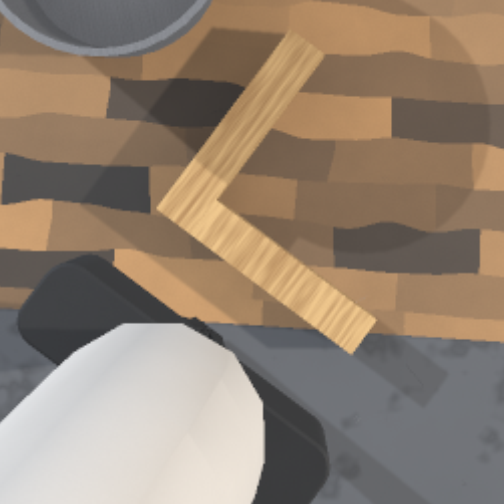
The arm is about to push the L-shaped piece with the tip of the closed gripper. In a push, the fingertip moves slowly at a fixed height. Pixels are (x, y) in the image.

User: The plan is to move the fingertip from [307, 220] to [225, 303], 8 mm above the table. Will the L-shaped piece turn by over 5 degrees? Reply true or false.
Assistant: true
